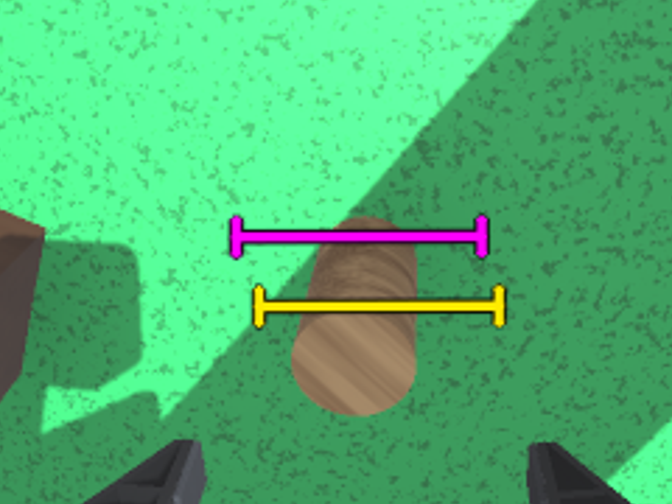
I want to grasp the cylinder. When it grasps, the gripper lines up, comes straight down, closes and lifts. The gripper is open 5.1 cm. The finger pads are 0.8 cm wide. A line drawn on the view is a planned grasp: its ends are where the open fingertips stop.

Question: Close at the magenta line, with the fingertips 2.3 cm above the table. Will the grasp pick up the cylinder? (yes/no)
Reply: no
